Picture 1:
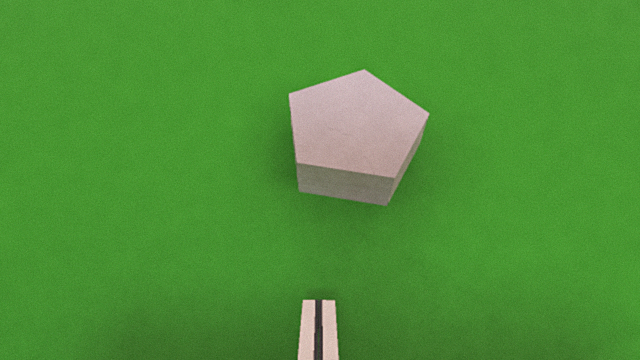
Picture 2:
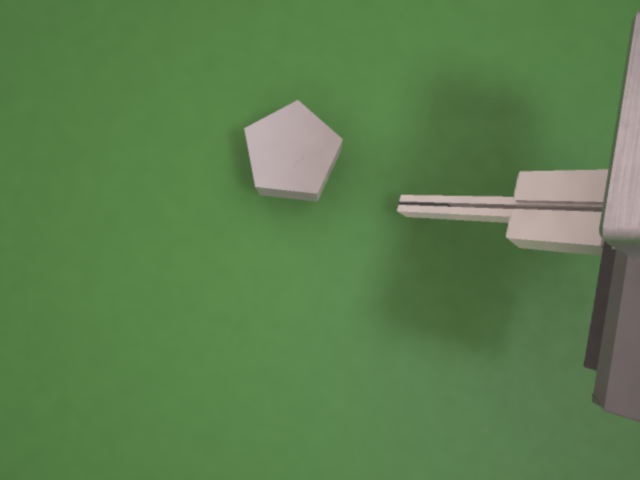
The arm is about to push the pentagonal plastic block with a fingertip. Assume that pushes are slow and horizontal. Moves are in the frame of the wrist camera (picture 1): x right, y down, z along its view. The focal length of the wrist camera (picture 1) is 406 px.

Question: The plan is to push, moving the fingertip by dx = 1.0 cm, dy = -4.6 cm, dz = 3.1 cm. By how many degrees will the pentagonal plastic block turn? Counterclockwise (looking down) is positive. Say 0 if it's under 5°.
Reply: 0
